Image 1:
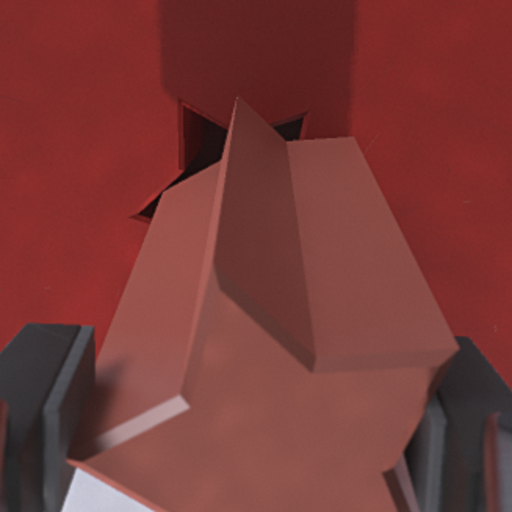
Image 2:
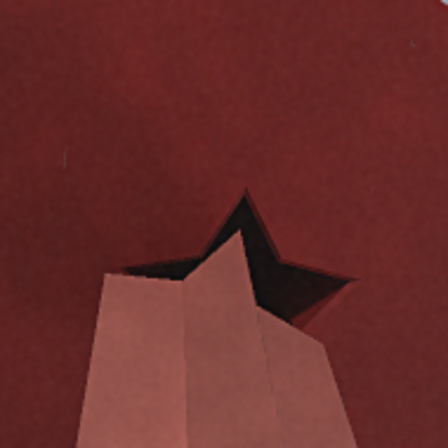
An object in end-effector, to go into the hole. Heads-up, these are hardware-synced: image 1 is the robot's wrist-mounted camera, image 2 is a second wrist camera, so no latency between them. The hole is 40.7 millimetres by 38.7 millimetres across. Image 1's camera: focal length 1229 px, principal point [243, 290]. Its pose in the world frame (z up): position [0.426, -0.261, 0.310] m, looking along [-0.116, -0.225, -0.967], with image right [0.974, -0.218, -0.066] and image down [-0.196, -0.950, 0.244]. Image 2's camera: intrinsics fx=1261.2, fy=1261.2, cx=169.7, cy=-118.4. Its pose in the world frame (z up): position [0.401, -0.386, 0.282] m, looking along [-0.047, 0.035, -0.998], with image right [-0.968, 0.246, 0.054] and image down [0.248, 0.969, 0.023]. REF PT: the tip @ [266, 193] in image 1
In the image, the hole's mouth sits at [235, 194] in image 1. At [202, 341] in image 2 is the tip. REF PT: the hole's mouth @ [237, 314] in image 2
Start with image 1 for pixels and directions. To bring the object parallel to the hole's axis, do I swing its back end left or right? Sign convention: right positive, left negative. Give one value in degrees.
-3.1
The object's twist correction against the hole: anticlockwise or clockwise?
The twist correction is anticlockwise.
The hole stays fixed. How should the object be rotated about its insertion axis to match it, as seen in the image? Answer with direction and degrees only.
counterclockwise 14.3 degrees
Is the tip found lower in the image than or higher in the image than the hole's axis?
Higher
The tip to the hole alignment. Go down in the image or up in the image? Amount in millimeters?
Down, 1.6 mm
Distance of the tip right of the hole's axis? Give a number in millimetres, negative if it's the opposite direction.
+7.0
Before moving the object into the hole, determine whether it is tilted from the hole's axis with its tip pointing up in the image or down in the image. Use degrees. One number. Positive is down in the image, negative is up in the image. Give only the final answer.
-1.4
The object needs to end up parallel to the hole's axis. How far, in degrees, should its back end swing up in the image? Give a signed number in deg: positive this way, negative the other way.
+1.4
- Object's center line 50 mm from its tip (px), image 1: [268, 253]
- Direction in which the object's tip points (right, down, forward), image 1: [0.01, -0.27, 0.96]
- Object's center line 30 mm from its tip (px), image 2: [207, 414]
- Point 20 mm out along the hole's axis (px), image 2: [250, 358]
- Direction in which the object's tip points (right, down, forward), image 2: [0.00, 0.00, 1.00]
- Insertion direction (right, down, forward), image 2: [-0.05, -0.02, 1.00]
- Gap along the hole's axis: 8.1 mm
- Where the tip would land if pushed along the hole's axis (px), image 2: [198, 324]
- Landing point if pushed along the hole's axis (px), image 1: [268, 187]
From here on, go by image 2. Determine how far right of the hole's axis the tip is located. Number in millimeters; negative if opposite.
-7.1
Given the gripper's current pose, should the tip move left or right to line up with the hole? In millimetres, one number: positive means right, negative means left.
+7.1
